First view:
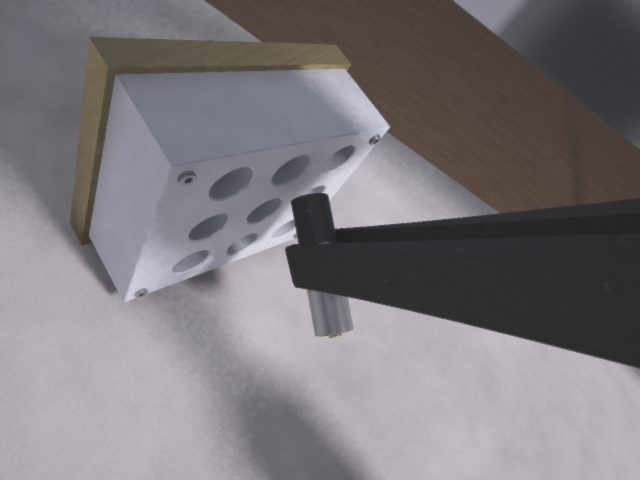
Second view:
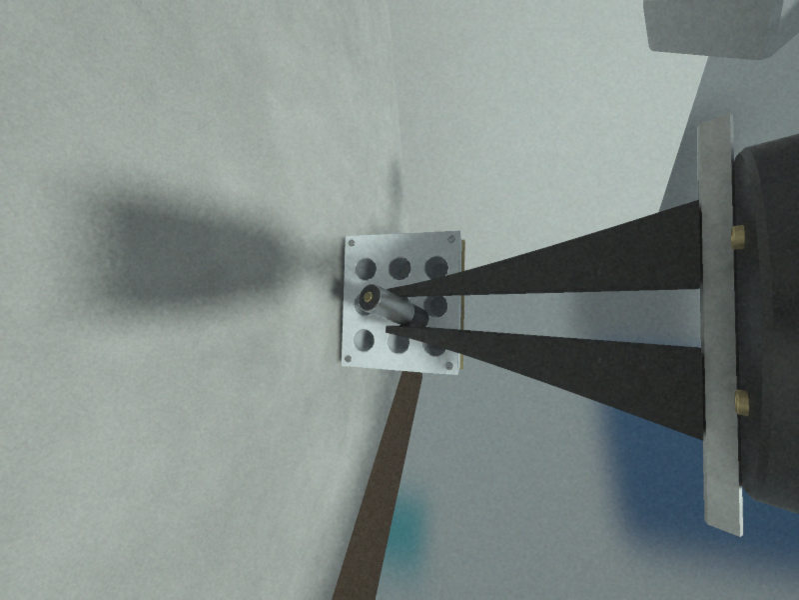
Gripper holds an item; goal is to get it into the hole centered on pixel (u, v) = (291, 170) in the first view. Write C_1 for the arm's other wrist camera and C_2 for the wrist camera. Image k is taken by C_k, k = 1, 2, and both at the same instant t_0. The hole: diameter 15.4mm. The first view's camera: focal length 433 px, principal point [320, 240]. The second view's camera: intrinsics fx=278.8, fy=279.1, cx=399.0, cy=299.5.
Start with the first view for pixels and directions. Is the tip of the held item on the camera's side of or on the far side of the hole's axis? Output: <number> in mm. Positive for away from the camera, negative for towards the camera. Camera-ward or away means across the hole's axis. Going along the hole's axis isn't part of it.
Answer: 12.9

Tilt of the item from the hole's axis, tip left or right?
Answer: right

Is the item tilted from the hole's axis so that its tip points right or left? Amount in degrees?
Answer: 23° right

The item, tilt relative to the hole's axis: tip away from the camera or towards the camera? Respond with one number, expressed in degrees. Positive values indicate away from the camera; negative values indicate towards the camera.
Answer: -5

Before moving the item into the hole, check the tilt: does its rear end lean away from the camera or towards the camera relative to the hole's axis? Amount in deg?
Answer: 5° away
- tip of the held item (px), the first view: [309, 197]
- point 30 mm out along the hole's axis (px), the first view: [339, 240]
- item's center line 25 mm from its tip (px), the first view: [321, 264]
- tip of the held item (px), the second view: [419, 319]
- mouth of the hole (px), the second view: [435, 305]
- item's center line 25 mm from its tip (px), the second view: [397, 309]
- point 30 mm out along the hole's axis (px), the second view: [428, 304]
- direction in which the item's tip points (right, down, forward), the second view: [0.54, 0.27, 0.79]
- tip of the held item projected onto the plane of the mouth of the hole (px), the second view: [421, 319]
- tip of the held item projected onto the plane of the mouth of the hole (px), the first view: [298, 182]

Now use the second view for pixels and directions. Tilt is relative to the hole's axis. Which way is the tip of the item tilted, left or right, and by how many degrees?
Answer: Right, 19 degrees

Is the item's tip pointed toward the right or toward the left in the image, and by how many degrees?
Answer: Toward the right, 19°

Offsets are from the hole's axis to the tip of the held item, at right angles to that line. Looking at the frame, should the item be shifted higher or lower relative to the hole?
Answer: Higher

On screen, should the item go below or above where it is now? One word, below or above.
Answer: above
